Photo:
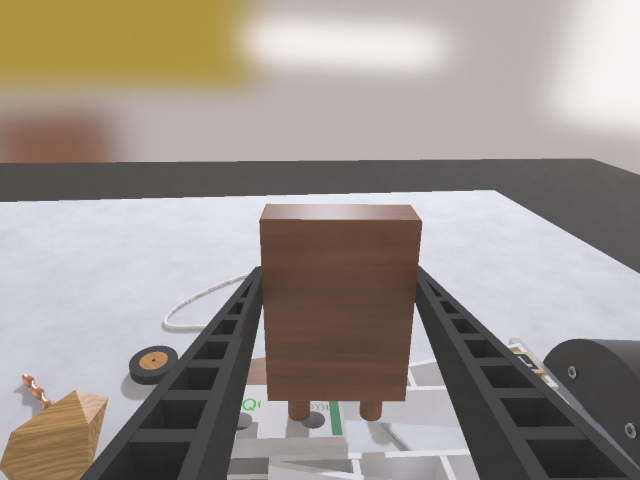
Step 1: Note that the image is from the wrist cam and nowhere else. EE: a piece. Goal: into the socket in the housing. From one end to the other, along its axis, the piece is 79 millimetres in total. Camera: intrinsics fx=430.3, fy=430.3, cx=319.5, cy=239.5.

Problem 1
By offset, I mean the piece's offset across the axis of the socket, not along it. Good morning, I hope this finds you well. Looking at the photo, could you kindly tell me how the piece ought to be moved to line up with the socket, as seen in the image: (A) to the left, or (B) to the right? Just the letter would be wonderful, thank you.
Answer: A
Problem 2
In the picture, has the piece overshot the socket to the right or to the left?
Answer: It has overshot to the right.
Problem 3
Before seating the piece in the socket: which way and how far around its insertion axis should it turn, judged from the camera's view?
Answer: counterclockwise 3.1°
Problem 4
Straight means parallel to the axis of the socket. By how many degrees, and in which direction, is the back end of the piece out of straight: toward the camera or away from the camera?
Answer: 2.5°, toward the camera
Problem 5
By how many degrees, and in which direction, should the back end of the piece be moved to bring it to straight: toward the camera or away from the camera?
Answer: 2.5°, away from the camera
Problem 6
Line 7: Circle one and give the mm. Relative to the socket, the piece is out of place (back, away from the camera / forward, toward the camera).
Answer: Back, away from the camera, 3 mm
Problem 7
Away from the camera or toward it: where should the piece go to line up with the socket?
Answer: Toward it
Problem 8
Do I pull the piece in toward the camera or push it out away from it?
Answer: Pull it in toward the camera, 3 mm.
